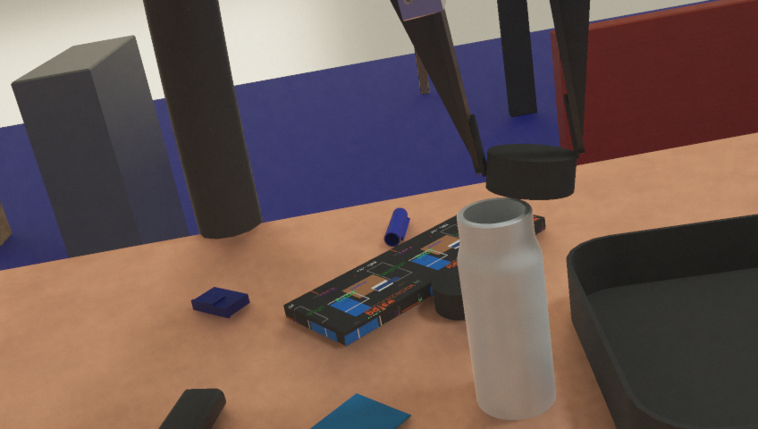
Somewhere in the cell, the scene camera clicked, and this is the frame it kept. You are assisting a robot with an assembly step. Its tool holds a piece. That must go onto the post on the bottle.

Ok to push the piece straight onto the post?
Not yet. Swing the piece's upper end 9 degrees left and 7 degrees closer to the camera, pivoting on its lower end. Move the piece 16.5 mm left and 9.1 mm closer to the camera. Then guide it straight on.
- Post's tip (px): (493, 211)
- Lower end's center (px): (529, 188)
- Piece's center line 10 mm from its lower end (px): (530, 167)
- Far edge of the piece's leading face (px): (526, 178)
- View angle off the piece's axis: 76 degrees
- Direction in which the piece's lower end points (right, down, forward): [-0.01, 0.96, 0.28]
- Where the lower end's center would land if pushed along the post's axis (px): (530, 199)
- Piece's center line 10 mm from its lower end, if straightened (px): (527, 167)
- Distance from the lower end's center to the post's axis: 18.9 mm
